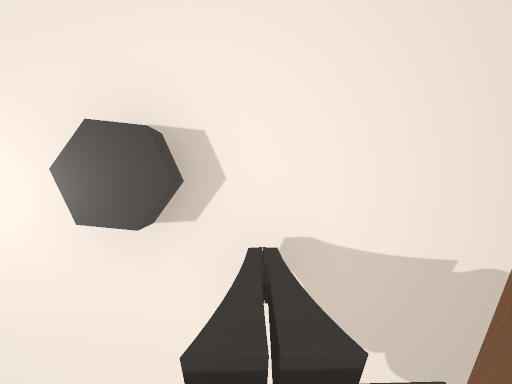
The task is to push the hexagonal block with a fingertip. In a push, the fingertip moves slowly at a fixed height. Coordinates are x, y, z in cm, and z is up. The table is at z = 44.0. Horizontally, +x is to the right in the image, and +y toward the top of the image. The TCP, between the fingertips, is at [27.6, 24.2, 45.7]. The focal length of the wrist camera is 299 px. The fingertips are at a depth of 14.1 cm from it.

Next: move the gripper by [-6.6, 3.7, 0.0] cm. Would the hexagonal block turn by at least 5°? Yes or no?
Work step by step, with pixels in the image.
The push goes from [262, 255] to [118, 177].
In the image, it goes mostly left.
The center of mass is at [122, 175]. Projected to the push's height, it's at [117, 175].
The push's line passes through the center of mass.
Pushing left, through the center of mass, slides it with almost no turn.
Answer: No
